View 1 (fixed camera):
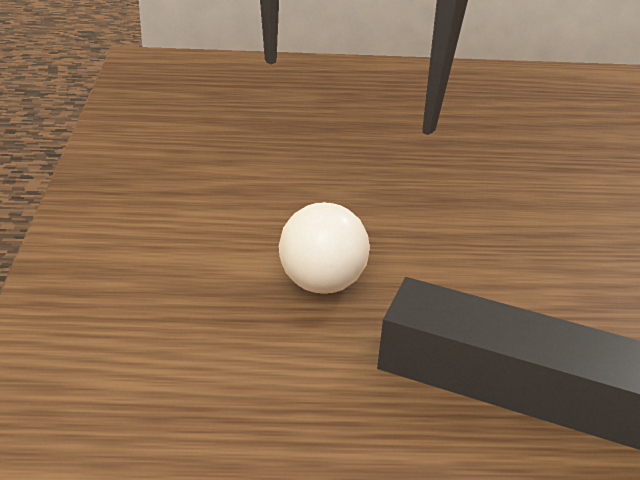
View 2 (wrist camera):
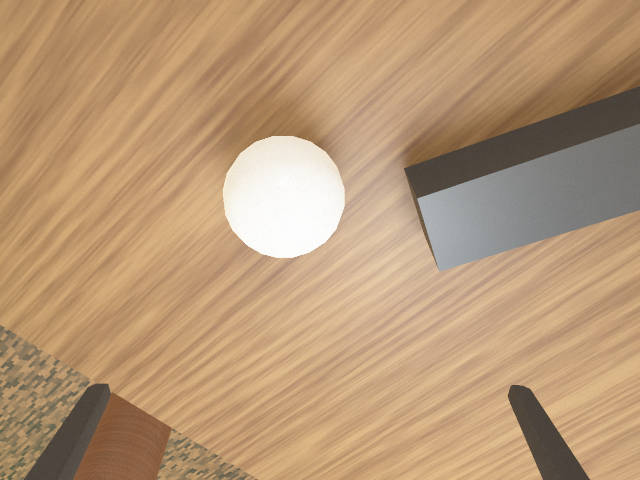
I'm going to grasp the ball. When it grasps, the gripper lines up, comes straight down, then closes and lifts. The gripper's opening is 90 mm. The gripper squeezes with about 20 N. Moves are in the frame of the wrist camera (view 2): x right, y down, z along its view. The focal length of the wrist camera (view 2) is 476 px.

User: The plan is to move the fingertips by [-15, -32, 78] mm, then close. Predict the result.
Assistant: It slips out as the fingers close.

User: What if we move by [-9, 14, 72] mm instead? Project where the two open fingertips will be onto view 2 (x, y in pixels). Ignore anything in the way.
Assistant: [171, 366] and [411, 367]

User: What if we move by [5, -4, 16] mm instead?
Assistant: [155, 356] and [502, 358]
